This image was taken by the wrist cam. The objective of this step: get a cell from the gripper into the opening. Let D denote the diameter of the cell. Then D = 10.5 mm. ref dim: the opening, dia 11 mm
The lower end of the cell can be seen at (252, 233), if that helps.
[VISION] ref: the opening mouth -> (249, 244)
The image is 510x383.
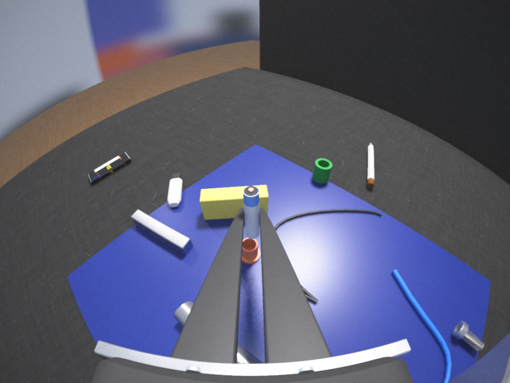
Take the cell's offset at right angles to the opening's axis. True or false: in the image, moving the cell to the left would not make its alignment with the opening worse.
True

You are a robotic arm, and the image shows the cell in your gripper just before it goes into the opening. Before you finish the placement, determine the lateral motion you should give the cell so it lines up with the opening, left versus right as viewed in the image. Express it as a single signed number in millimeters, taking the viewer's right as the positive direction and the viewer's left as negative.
-2.9 mm

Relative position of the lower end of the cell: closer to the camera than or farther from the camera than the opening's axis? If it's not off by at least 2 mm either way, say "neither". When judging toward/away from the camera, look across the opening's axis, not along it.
farther

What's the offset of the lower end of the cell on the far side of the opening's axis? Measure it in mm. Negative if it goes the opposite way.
3.4

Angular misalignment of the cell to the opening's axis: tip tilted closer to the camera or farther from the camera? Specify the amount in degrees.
4.0 degrees closer

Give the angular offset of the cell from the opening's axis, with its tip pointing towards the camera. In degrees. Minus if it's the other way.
4.0

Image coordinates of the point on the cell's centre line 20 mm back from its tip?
(251, 216)

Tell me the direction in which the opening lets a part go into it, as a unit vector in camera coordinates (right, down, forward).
[0.01, 0.71, 0.71]

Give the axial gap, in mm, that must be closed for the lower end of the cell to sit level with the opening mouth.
9.4 mm

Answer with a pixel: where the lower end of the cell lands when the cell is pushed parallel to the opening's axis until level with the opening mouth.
(252, 240)

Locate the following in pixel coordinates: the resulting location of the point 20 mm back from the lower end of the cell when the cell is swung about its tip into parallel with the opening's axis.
(252, 217)

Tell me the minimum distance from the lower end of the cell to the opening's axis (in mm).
4.5
